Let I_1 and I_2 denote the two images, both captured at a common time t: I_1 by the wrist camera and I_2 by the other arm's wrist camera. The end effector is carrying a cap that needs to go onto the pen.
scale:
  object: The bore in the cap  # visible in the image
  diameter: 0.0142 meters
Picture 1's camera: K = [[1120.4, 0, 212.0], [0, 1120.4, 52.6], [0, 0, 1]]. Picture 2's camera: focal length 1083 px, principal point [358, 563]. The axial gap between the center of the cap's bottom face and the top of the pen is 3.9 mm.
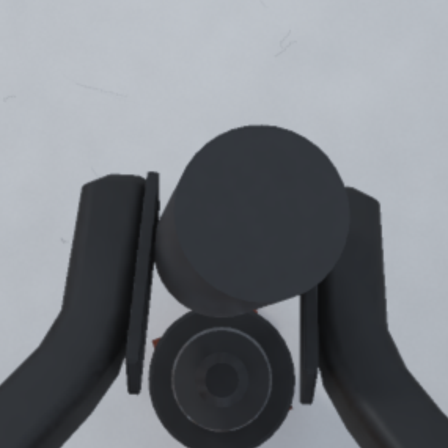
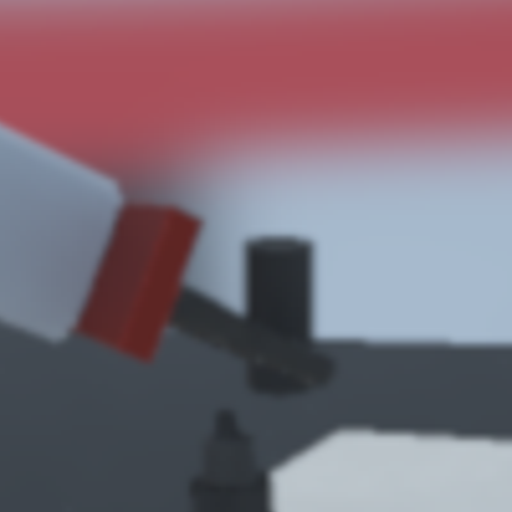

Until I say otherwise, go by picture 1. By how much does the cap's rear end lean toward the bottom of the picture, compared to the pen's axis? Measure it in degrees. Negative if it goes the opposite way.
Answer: 0
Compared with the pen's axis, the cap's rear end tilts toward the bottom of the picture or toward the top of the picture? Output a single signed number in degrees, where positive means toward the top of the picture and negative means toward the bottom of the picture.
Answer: 0
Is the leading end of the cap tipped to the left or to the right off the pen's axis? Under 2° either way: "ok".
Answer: Left
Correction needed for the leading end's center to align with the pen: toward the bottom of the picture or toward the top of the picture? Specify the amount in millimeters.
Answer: Down, 15.0 mm
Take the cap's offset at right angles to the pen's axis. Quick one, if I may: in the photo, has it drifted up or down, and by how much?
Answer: Up, 15.0 mm
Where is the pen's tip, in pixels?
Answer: [221, 380]
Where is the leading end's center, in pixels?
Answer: [220, 248]
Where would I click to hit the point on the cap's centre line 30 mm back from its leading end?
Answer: [258, 215]
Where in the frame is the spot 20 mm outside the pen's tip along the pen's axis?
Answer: [221, 382]
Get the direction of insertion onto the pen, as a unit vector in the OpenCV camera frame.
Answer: [0.01, 0.27, 0.96]
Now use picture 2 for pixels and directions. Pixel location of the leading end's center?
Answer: [280, 385]
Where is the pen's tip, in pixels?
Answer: [224, 412]
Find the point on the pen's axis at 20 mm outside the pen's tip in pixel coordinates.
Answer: [216, 324]
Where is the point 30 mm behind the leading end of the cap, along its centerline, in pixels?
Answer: [278, 255]
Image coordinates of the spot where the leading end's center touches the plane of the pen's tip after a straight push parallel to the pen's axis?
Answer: [282, 401]
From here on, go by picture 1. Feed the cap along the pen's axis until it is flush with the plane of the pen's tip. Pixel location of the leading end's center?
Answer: [220, 251]
